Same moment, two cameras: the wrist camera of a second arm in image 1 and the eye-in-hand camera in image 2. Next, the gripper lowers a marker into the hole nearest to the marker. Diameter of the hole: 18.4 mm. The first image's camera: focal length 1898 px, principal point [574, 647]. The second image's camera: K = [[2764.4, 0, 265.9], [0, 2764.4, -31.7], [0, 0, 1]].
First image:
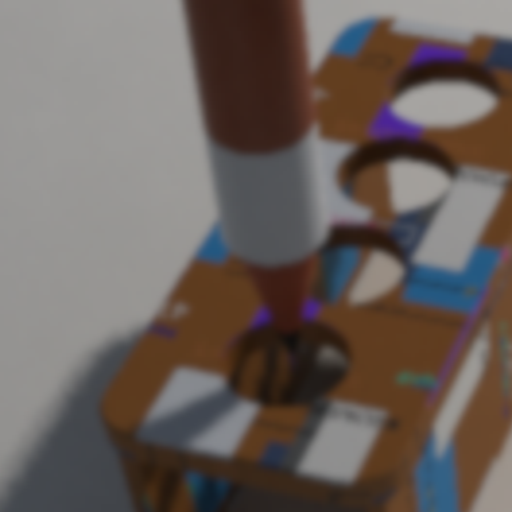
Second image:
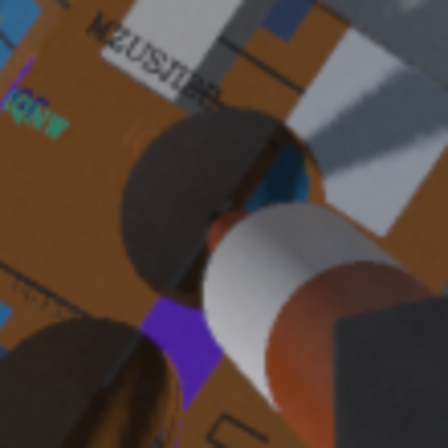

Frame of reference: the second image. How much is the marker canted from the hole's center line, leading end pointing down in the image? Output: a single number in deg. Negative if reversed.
4
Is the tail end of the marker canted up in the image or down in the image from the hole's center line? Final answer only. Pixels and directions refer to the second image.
Up
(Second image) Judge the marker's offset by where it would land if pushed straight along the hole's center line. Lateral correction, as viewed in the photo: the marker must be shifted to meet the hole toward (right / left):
Right
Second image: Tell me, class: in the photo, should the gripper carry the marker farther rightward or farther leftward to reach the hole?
It should carry it farther rightward.
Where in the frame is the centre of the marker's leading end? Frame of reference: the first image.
[291, 350]
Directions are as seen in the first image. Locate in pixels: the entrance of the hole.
[286, 361]
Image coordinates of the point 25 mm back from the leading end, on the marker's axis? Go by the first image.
[272, 213]
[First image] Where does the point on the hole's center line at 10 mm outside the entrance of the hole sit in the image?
[276, 306]
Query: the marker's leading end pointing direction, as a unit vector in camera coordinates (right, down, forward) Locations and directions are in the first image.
[-0.02, 0.58, 0.82]
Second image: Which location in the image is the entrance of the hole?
[223, 209]
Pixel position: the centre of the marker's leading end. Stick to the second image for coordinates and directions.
[216, 219]
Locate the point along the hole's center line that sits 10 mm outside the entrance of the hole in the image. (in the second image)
[256, 245]
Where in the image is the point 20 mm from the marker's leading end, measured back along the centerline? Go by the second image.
[280, 280]
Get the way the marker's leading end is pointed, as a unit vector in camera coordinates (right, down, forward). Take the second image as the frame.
[-0.27, -0.15, 0.95]
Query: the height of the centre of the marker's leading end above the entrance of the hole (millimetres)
1
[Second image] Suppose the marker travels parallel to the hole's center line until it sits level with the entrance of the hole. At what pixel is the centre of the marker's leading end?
[212, 214]
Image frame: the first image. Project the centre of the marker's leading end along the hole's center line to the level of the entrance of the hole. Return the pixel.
[292, 358]
